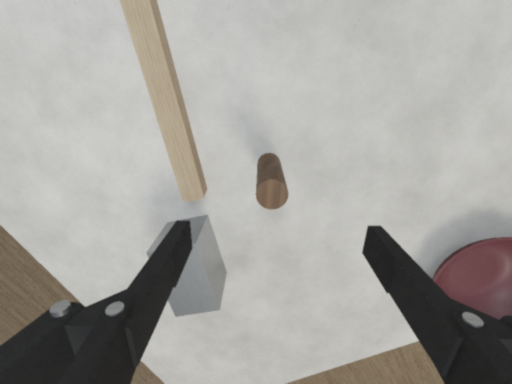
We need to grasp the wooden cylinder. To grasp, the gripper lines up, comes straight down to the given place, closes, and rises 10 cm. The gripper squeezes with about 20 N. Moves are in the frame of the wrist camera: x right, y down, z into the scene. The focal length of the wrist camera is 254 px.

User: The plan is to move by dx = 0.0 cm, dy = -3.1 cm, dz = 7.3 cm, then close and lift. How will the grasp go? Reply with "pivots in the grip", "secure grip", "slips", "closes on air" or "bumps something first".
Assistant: secure grip
